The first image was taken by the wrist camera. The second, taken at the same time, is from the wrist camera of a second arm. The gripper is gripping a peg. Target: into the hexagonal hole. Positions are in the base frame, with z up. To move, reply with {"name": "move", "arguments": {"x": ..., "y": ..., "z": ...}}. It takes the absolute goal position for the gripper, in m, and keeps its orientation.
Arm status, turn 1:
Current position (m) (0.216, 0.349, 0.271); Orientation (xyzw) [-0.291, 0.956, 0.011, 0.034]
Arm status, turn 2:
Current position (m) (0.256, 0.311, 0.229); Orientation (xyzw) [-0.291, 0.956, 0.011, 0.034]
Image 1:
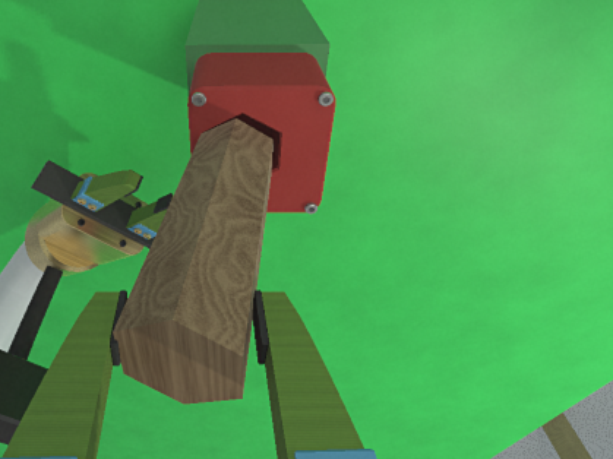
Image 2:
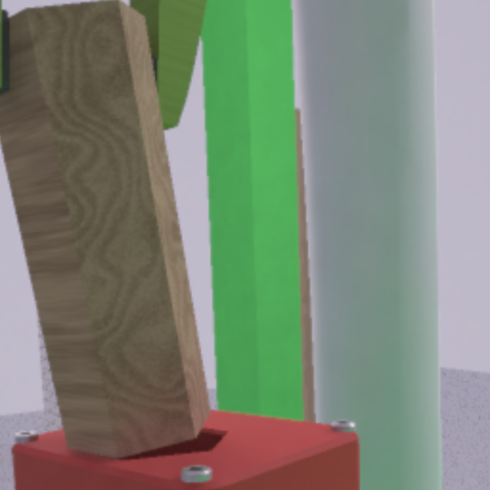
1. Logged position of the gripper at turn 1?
(0.216, 0.349, 0.271)
